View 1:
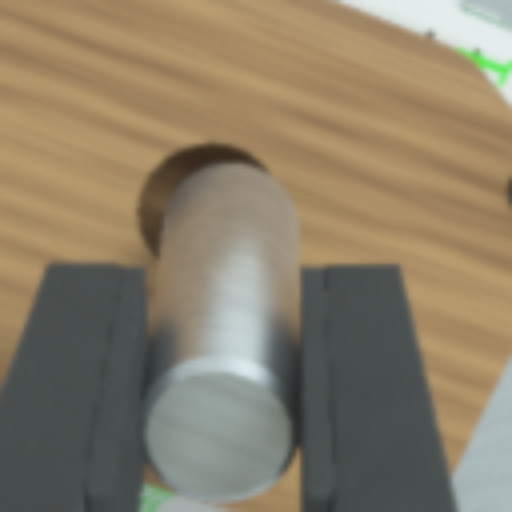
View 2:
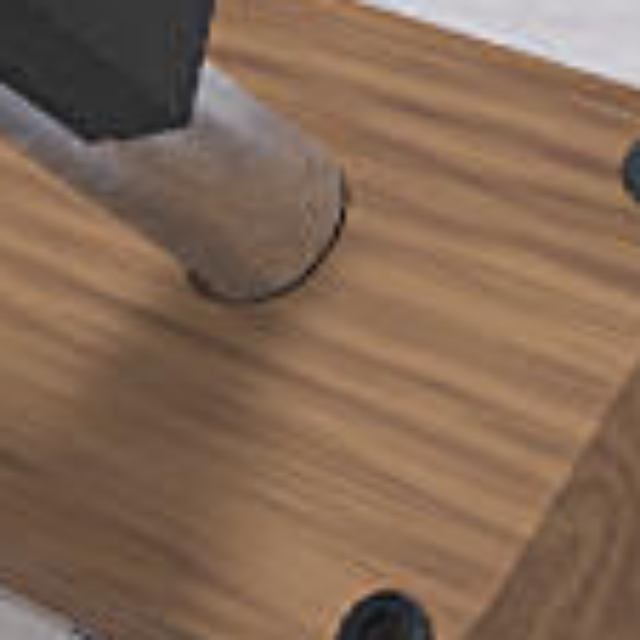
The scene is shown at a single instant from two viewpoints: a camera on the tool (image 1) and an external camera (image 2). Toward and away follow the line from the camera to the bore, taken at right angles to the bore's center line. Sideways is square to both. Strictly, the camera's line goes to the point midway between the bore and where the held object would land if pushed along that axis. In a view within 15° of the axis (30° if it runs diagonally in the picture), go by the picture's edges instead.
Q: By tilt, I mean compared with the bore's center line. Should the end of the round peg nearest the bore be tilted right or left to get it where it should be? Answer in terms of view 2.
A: left
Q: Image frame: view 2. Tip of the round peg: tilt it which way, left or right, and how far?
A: 6.9° to the left
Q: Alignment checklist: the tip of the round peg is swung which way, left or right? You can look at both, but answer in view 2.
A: right
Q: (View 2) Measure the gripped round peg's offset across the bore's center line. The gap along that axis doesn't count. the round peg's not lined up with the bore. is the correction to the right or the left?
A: to the left
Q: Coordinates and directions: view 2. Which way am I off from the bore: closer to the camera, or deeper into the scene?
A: Closer to the camera.
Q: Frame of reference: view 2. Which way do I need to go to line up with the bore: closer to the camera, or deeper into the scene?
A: Deeper into the scene.
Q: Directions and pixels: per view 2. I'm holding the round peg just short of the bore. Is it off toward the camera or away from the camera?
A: It's off toward the camera.
